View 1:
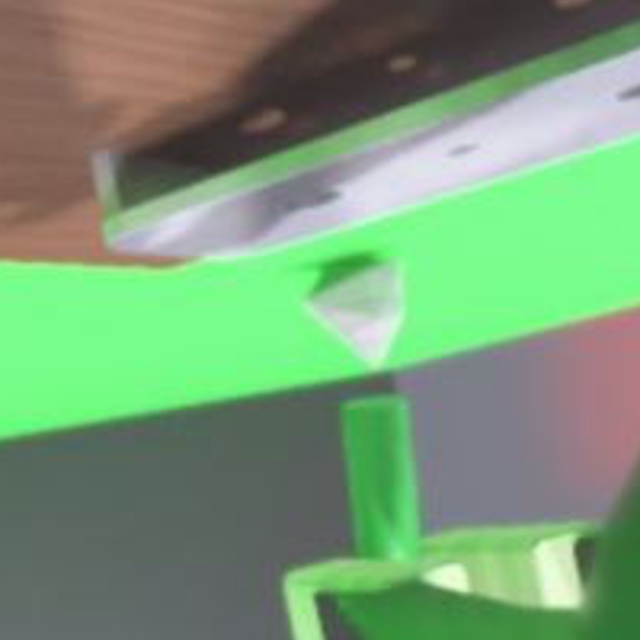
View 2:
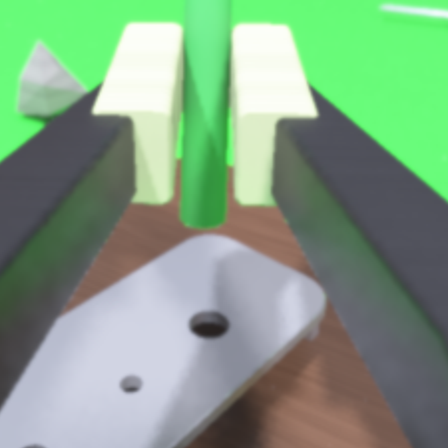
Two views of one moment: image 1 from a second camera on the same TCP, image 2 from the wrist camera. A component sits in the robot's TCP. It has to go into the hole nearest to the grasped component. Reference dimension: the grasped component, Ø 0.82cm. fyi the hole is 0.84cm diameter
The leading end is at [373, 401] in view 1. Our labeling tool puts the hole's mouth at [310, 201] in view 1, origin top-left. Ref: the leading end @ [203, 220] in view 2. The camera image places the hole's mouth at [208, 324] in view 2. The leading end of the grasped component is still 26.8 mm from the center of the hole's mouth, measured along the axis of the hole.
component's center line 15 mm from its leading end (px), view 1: [386, 515]
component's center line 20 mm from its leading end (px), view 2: [205, 111]
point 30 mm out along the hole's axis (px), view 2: [211, 192]
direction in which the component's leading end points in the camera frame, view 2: [-0.02, 0.98, 0.21]
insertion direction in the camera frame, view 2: [-0.01, 0.93, 0.37]
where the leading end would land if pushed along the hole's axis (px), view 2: [201, 340]
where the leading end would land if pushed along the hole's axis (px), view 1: [332, 190]
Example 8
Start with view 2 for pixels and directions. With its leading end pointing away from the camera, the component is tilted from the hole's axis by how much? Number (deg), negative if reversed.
-10
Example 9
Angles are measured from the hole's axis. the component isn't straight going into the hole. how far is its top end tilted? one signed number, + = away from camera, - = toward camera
+10°
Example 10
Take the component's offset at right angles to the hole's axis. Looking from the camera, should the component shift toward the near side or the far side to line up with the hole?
Far side
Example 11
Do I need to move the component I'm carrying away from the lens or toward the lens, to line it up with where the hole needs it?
I need to move it away from the lens.
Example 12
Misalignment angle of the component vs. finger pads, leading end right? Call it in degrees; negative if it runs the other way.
-1
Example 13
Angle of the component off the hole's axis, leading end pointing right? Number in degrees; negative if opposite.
-1
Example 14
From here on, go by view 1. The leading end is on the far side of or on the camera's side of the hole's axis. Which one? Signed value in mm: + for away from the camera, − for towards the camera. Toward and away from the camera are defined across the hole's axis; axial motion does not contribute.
-3.6
